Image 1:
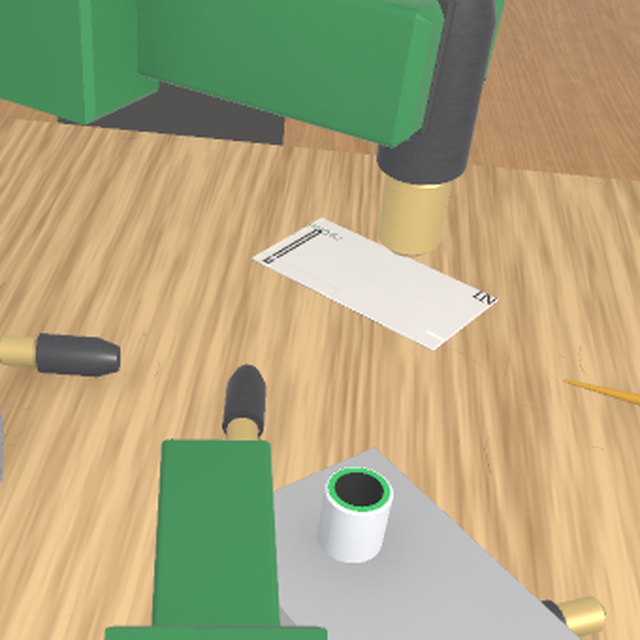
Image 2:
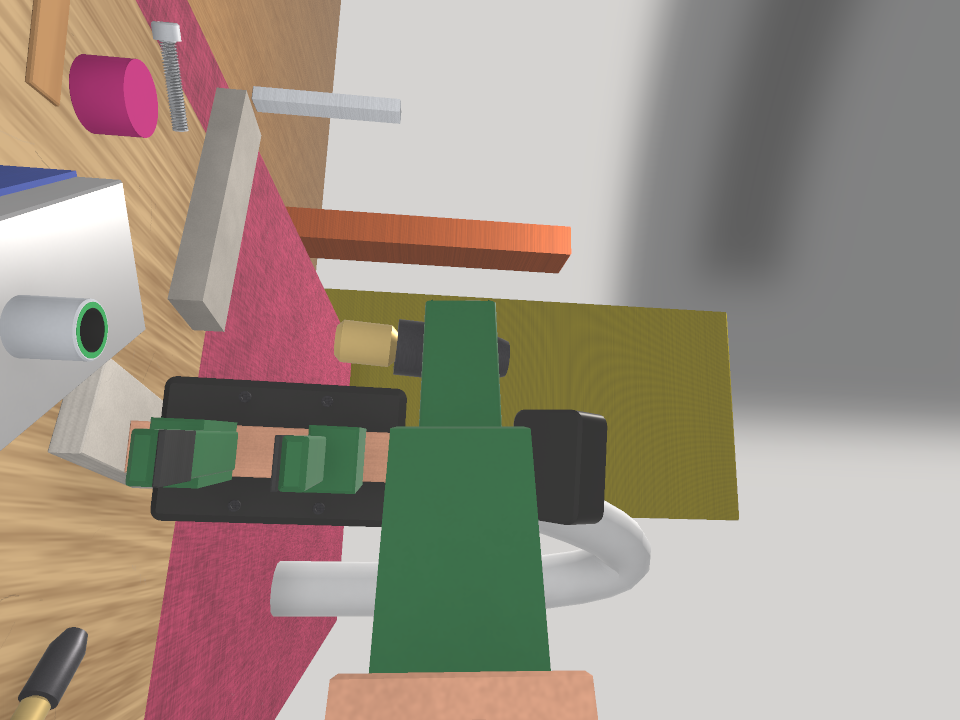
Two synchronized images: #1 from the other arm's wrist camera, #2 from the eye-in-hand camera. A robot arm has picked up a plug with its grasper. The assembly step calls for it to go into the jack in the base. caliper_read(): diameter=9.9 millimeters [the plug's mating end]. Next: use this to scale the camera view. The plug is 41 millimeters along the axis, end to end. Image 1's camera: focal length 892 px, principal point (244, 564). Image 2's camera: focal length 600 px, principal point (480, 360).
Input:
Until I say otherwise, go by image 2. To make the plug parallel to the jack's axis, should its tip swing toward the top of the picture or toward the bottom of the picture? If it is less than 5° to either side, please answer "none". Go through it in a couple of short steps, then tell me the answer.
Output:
Tip at (335, 340)
30 mm back along its center line: (463, 354)
If it were straight, that would be at (464, 346)
The difference has a component of 7.6 px toward the bottom of the picture
At about 4.19 px/mm, that's 7.6 / 4.19 = 1.8 mm
Its tail end leans asin(1.8 / 30) = 3° that way, so its tip points toward the top of the picture
So: none
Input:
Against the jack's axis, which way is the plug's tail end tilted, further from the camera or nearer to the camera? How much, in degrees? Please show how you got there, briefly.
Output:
If it were straight, the plug would be seen about 82° from end-on
It's seen about 86° from end-on
Its tail end leans 86 - 82 = 4° further from the camera, so its tip points nearer to the camera
So: 4° further
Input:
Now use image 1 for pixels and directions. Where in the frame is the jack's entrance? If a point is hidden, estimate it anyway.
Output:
(359, 489)
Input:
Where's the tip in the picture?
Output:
(408, 244)
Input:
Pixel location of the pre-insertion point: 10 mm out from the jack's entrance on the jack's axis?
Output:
(366, 452)
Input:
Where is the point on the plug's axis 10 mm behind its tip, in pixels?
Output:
(417, 185)
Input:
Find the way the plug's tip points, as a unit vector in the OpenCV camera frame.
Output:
[0.01, 0.59, 0.81]
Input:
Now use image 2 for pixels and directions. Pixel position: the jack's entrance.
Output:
(92, 330)
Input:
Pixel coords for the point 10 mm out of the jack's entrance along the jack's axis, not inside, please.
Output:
(139, 332)
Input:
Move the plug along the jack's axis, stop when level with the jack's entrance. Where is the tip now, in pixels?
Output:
(90, 327)
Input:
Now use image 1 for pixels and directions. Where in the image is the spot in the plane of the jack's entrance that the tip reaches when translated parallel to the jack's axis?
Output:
(361, 486)
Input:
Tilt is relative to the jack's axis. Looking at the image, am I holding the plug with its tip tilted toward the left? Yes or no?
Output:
No
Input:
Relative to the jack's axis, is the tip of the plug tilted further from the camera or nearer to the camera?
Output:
further
